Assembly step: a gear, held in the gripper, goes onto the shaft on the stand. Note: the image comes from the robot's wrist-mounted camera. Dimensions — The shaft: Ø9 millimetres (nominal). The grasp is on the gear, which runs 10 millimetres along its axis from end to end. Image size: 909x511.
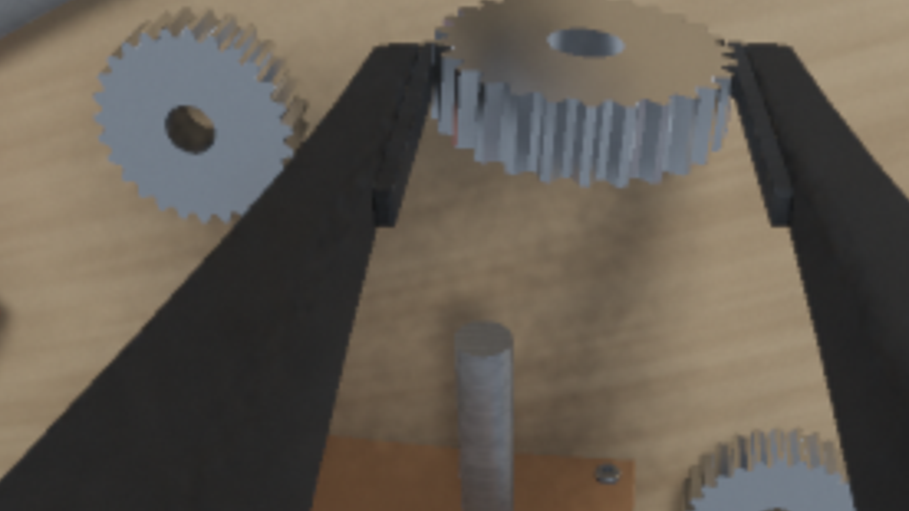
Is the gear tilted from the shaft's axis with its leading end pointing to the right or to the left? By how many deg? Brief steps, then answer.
Leading end at (579, 114)
10 mm back along its center line: (586, 39)
If it were straight, that would be at (581, 40)
The difference has a component of 4.8 px to the right
At about 8.32 px/mm, that's 4.8 / 8.32 = 0.6 mm
Its rear end leans asin(0.6 / 10) = 3° that way, so its leading end points to the left
Answer: Left, 3°

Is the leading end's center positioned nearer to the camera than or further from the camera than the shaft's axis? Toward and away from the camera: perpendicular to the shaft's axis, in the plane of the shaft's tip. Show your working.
Leading end at (579, 114), shaft at (483, 338)
Gap along the axis ≈ 44.5 mm
Pushed straight on, it lands at (570, 389)
Its miss has a component of 49.9 px nearer to the camera
Scale that way ≈ 4.29 px/mm
Offset = 49.9 / 4.29 = 11.6 mm
Answer: Nearer

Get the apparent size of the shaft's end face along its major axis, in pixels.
59 px

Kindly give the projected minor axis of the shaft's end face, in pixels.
36 px

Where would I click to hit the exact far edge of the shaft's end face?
(484, 320)

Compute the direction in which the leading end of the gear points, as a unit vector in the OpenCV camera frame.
[-0.09, 0.93, 0.36]

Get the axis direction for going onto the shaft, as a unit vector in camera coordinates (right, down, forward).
[-0.03, 0.92, 0.39]

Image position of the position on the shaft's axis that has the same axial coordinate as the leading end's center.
(479, 73)
